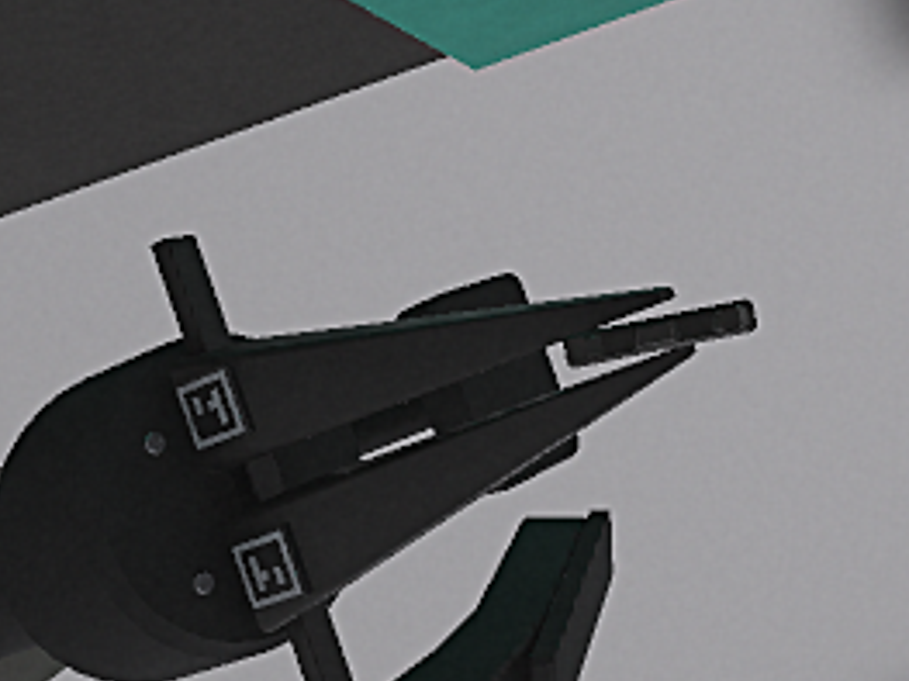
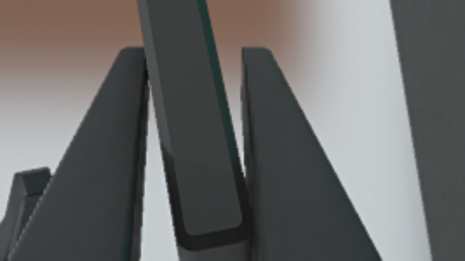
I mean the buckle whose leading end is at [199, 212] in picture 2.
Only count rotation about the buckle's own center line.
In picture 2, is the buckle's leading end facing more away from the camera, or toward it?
away
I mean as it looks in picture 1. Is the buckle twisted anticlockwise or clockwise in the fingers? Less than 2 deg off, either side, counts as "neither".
clockwise
